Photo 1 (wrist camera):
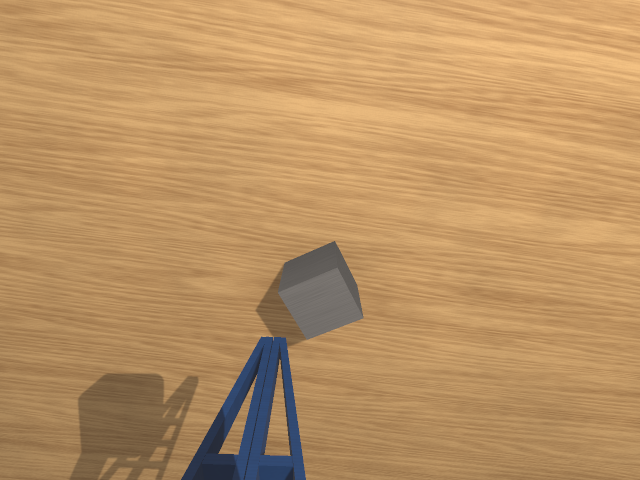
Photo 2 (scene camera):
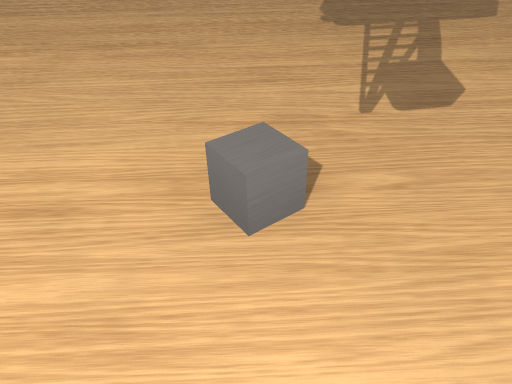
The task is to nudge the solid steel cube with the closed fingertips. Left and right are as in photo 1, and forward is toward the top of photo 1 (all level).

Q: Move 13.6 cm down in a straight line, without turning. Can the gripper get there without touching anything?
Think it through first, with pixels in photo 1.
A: Path of the gripper's tip: (273, 344) to (302, 197)
Height above the table: 12.4 cm to -1.2 cm
After 12.4 cm, a finger hits the table at (306, 206).
Answer: No
